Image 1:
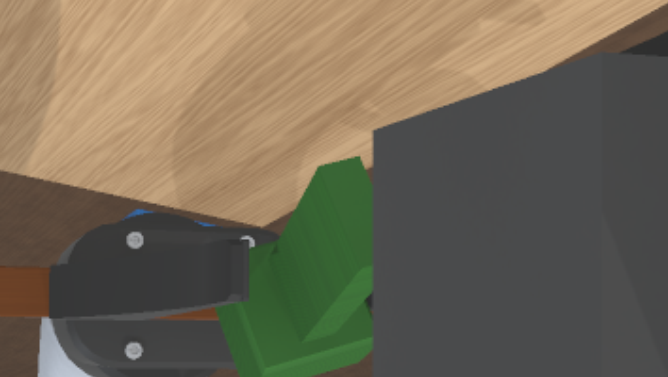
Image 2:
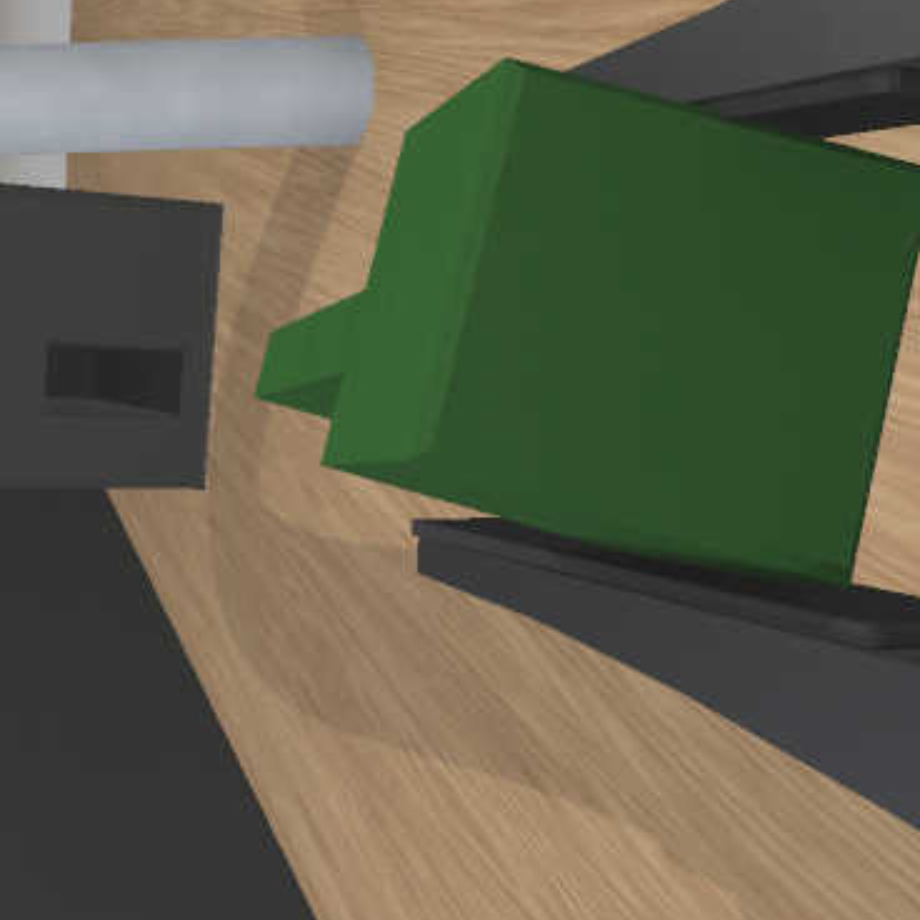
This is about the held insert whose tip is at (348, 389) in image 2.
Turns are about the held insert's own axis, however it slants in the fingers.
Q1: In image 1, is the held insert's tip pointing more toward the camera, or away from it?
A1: Toward
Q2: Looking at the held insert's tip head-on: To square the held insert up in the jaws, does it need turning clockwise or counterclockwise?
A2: Clockwise
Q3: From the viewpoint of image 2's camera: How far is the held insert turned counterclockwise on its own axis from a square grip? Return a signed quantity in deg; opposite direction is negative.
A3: -15
